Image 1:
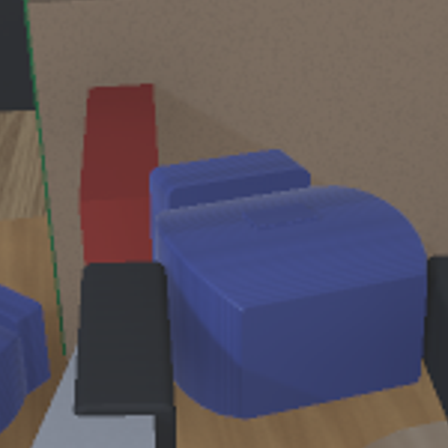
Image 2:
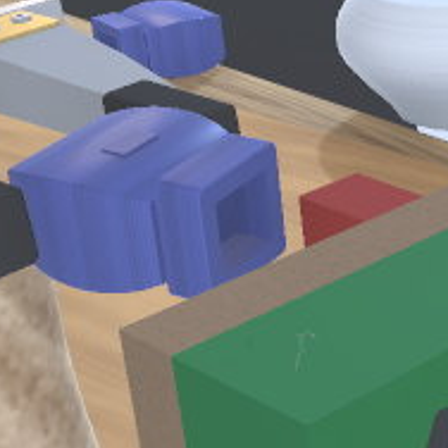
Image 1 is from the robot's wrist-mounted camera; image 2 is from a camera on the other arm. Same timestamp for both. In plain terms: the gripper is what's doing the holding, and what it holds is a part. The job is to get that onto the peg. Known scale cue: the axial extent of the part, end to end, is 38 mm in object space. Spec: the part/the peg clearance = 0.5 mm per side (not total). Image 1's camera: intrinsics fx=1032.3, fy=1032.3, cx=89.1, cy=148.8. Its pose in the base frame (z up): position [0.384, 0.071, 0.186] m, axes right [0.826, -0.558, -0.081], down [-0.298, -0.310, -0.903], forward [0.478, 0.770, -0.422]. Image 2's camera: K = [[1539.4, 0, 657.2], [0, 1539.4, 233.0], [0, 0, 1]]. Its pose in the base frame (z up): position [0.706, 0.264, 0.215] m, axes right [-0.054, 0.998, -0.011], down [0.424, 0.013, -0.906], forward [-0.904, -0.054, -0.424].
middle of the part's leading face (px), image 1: [218, 222]
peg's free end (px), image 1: [122, 234]
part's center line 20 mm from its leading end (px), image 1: [272, 280]
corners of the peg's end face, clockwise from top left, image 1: [78, 201], [160, 196], [165, 267], [85, 271]
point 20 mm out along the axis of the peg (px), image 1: [122, 304]
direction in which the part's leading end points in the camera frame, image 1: [-0.26, -0.34, 0.90]
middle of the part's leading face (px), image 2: [245, 223]
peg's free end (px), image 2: [331, 218]
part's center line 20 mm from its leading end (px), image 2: [147, 200]
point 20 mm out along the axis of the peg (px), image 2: [260, 190]
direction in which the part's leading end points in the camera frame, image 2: [0.93, 0.20, -0.31]
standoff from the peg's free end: 4 mm
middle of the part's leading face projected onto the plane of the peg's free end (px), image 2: [259, 229]
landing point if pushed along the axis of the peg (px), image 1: [216, 210]

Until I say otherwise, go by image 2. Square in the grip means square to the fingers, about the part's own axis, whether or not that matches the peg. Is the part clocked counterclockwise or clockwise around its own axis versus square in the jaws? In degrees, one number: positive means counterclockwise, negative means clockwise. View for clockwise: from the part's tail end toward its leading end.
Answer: +0.6

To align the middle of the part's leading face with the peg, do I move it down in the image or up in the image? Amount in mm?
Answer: 6 mm up

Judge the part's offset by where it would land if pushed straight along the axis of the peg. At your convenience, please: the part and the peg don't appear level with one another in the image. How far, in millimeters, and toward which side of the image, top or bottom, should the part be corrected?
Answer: Toward the top, 6 mm

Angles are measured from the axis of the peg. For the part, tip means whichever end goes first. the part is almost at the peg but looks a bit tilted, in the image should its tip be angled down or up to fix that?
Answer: its tip should be angled down.

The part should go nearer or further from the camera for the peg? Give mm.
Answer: Further, 14 mm.

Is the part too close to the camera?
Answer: Yes.

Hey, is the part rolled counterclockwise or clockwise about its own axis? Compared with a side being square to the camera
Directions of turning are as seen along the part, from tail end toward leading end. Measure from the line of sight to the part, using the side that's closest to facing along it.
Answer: clockwise

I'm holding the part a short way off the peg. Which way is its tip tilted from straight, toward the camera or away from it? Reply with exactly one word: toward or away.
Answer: away

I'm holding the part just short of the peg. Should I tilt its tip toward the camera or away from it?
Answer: Toward the camera.

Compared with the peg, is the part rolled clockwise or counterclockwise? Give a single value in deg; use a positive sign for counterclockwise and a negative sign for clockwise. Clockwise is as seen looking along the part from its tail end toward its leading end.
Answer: -2.3

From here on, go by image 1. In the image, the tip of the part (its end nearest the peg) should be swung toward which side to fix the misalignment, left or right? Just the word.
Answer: right

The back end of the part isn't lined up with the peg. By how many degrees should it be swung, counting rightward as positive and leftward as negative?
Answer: -17.3°
